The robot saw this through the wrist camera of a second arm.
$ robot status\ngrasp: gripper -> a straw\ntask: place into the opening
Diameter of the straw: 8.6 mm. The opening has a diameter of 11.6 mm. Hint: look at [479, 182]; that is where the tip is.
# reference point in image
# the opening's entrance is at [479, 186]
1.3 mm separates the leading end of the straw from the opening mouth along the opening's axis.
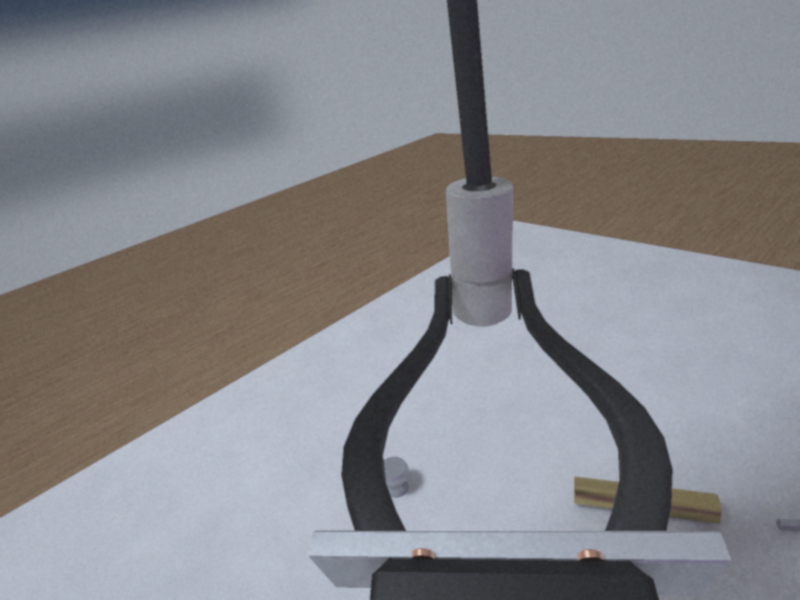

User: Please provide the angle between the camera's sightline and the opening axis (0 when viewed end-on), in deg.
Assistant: 72.5
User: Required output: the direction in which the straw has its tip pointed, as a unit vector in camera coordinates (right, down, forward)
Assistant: [0.17, 0.86, 0.48]
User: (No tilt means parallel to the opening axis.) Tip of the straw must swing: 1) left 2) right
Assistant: 1
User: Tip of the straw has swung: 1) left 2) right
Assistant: 2
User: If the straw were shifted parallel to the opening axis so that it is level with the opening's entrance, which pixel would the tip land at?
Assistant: [479, 186]
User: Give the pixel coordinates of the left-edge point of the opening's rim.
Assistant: [461, 187]
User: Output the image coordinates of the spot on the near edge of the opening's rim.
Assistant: [479, 191]
